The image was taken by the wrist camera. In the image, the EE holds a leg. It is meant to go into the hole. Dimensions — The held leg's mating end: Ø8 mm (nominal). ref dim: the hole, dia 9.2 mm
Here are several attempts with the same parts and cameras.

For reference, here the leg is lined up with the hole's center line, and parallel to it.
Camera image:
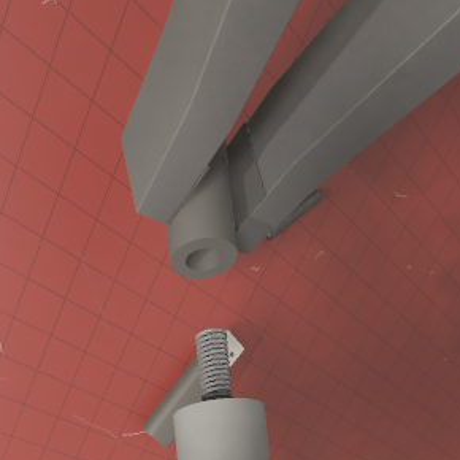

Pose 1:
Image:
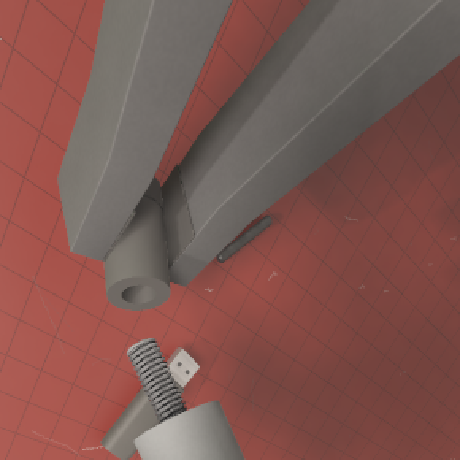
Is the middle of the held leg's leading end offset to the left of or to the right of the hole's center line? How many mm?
Left, 0.6 mm
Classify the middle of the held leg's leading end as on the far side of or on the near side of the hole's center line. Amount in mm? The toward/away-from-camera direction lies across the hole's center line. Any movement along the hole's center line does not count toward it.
Near side, 11.8 mm
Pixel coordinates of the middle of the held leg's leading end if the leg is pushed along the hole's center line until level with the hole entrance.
[134, 268]

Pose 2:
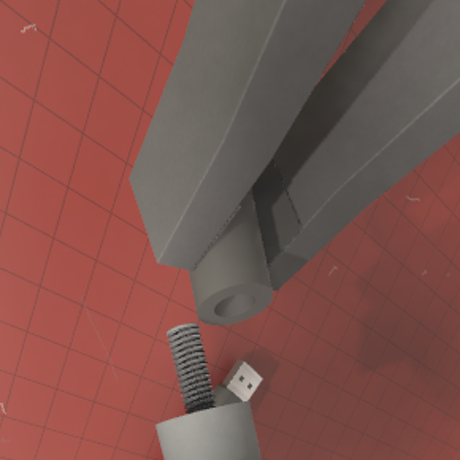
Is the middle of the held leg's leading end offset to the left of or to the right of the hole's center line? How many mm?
Left, 12.3 mm
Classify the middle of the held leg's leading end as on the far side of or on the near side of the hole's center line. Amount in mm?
Far side, 2.4 mm
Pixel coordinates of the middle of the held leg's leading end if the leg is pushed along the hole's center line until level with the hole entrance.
[181, 324]

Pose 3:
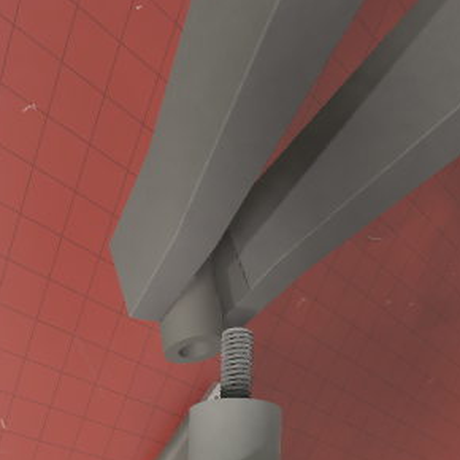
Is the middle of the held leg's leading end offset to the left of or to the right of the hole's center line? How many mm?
Right, 11.3 mm
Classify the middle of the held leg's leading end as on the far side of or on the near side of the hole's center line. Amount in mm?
Near side, 6.2 mm
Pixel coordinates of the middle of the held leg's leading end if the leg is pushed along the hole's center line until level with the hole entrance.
[237, 330]

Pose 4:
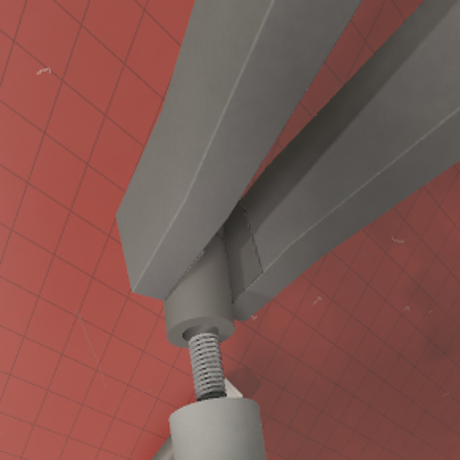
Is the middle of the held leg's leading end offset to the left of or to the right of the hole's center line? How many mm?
Right, 0.6 mm
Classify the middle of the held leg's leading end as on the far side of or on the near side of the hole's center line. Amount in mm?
Far side, 3.1 mm
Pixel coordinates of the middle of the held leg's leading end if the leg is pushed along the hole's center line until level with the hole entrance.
[203, 338]
